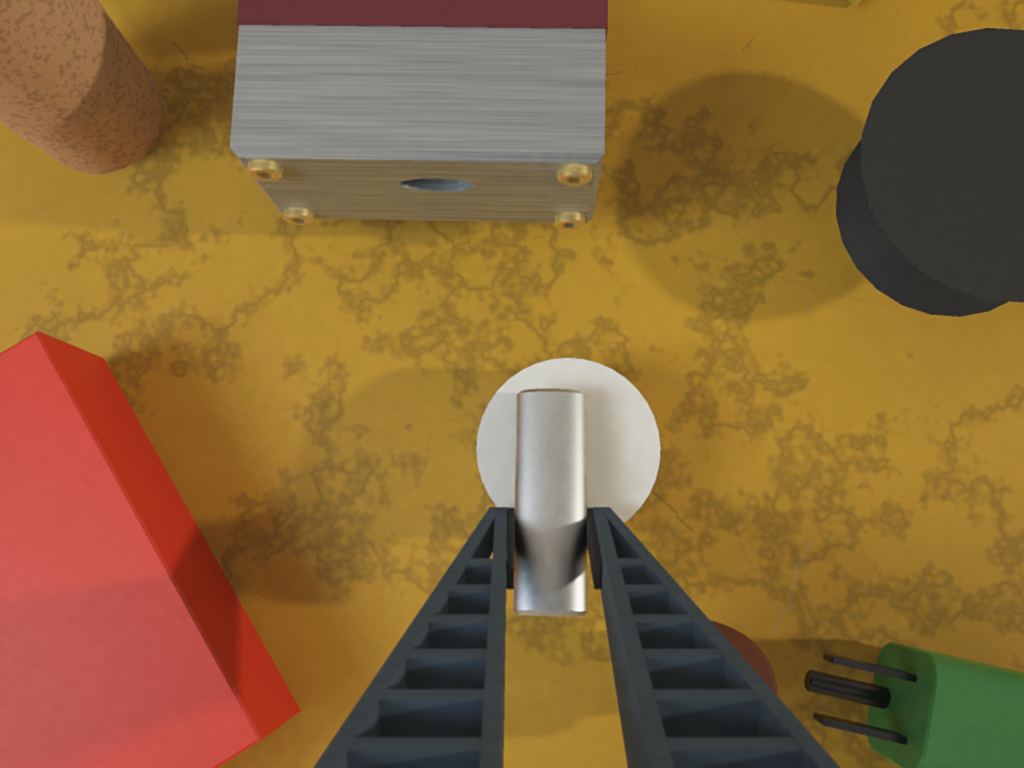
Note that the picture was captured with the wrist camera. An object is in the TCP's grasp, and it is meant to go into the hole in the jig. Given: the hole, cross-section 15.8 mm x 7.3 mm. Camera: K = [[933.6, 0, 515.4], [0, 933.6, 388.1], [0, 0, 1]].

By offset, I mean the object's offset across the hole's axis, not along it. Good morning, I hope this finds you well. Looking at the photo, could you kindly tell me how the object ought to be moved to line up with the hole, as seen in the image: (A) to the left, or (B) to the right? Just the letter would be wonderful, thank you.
A

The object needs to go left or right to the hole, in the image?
Left

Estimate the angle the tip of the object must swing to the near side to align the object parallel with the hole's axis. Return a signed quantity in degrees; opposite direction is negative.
7

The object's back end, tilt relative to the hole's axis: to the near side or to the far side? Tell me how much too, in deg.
near side, 7 degrees

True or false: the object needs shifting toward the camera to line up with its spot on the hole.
True

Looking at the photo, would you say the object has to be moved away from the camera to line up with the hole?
No
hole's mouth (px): [436, 185]
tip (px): [551, 391]
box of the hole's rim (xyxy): [399, 178, 473, 191]
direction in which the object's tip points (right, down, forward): [0.01, -0.96, 0.27]
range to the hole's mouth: 20.1 cm
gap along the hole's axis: 41.1 mm
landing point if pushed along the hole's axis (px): [554, 210]
